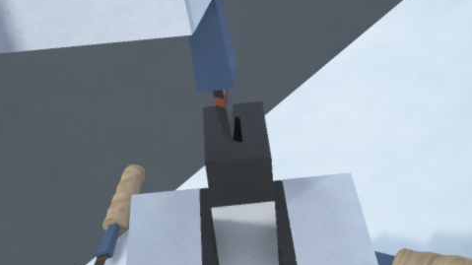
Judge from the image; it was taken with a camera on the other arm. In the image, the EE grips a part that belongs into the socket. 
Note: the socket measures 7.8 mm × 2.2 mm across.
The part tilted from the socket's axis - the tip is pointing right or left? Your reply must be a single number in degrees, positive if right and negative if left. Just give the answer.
+4
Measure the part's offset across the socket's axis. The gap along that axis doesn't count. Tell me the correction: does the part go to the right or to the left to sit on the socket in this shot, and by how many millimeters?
To the right, 1 millimeter
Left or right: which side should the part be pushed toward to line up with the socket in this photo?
right
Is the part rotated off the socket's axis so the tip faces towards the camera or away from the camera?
towards
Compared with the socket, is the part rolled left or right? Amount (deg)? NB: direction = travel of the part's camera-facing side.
5° left
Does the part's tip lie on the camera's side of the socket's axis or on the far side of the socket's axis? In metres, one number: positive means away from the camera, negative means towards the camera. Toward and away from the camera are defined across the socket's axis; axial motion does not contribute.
-0.012
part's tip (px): (228, 130)
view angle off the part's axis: 60°
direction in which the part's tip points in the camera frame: [0.18, 0.84, 0.52]
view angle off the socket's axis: 54°
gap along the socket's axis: 0.009 m
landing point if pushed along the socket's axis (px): (233, 174)
